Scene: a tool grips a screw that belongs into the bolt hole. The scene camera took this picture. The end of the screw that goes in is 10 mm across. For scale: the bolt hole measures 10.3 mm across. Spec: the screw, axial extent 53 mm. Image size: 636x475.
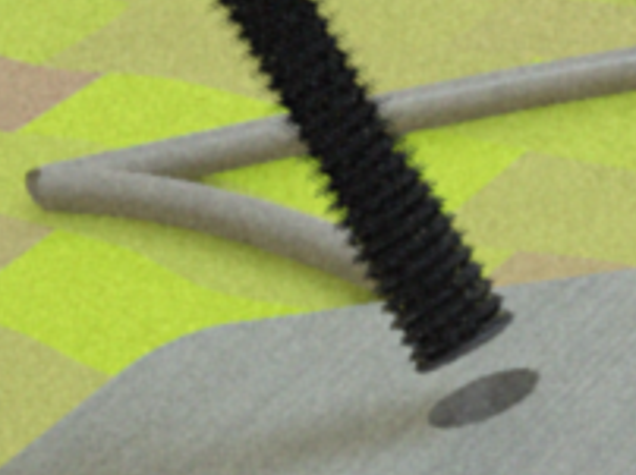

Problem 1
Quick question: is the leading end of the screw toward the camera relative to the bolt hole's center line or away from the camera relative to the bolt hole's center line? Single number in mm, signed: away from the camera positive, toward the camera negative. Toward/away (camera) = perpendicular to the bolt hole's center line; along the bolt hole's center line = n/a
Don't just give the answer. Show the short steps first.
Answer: Tip at (466, 346), bolt hole at (483, 398)
Gap along the axis ≈ 5.1 mm
Pushed straight in, it lands at (488, 398)
Its miss has a component of 2.9 px toward the camera
Scale that way ≈ 4.03 px/mm
Offset = 2.9 / 4.03 = 0.7 mm
Answer: -0.7

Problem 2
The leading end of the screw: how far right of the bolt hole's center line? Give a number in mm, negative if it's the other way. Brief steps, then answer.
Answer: Tip at (466, 346), bolt hole at (483, 398)
Gap along the axis ≈ 5.1 mm
Pushed straight in, it lands at (488, 398)
Its miss has a component of 4.7 px right
Scale that way ≈ 11.73 px/mm
Offset = 4.7 / 11.73 = 0.4 mm
Answer: +0.4

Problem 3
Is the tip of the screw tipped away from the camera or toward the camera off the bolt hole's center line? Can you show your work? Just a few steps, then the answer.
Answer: If it were straight, the screw would be seen about 71° from end-on
It's seen about 82° from end-on
Its back end leans 82 - 71 = 11° away from the camera, so its tip points toward the camera
Answer: toward

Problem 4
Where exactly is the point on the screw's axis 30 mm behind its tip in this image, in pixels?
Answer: (287, 34)

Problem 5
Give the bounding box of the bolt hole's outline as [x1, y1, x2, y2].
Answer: [427, 368, 539, 428]

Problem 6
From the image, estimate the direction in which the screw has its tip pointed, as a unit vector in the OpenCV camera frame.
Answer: [0.50, 0.85, 0.16]

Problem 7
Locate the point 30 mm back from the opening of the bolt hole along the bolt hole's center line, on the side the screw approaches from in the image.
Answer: (348, 79)
